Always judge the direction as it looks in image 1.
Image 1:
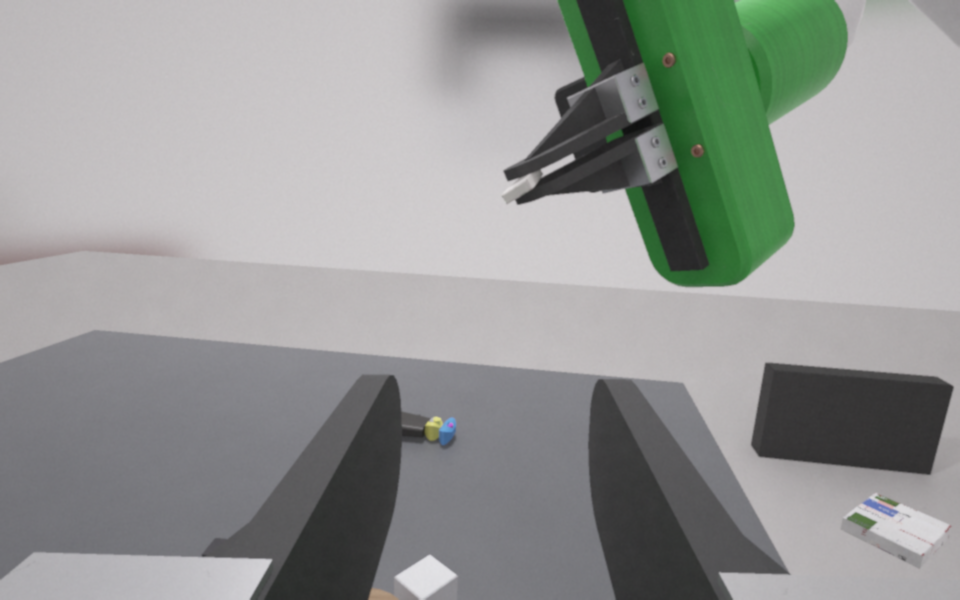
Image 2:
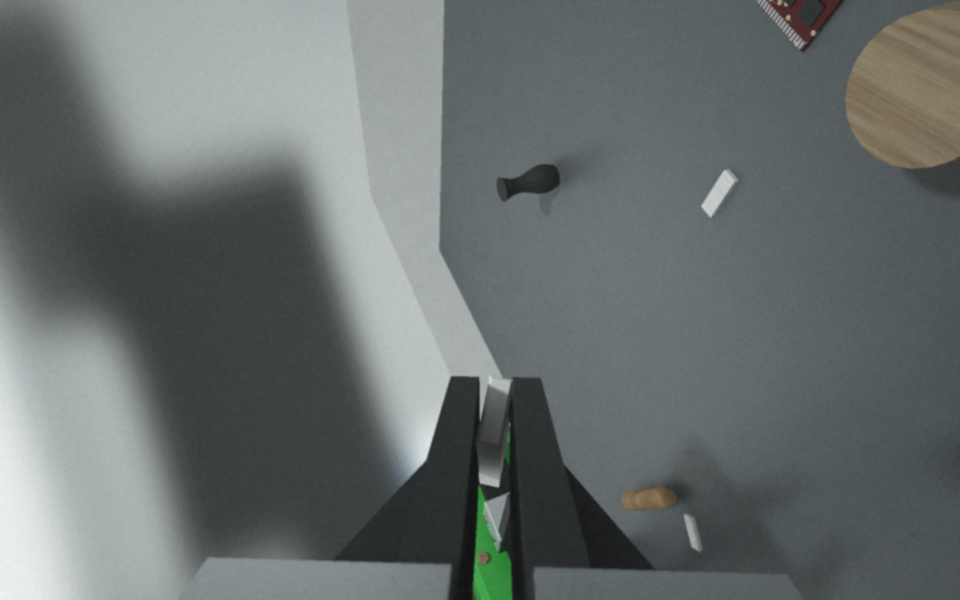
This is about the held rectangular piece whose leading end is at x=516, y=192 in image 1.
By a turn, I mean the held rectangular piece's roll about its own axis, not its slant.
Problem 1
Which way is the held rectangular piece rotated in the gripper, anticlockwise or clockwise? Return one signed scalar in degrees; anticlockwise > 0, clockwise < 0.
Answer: 10
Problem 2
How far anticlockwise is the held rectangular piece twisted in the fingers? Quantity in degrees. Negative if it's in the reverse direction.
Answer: 10
